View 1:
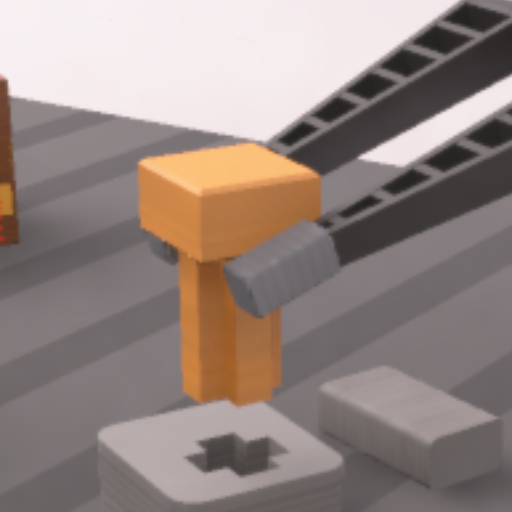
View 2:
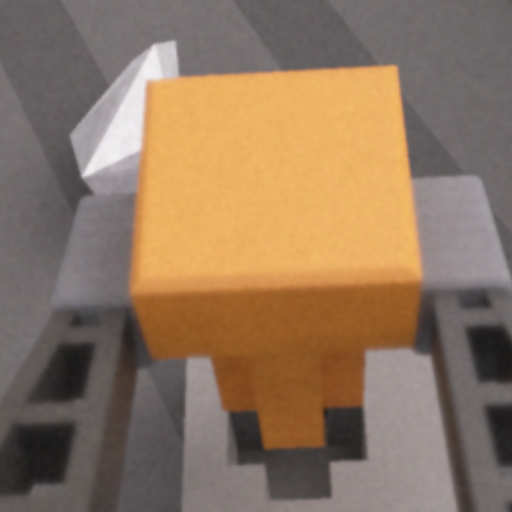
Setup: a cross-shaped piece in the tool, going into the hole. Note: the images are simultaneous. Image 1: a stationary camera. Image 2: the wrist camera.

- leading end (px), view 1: (232, 388)
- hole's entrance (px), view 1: (237, 454)
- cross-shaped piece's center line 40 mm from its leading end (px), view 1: (229, 208)
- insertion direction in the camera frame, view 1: [-0.01, 0.91, 0.41]
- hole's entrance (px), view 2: (296, 432)
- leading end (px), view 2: (292, 382)
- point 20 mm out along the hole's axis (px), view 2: (290, 374)
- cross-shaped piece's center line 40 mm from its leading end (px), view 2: (276, 219)
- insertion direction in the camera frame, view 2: [0.06, 0.56, 0.83]
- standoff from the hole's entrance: 16 mm
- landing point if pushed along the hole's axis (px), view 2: (296, 427)
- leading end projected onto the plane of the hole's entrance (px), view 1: (233, 455)
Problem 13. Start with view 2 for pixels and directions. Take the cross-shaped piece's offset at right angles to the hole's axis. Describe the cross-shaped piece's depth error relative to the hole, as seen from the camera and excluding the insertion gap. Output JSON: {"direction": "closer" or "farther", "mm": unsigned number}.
{"direction": "farther", "mm": 1}
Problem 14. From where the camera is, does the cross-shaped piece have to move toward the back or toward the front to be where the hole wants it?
front
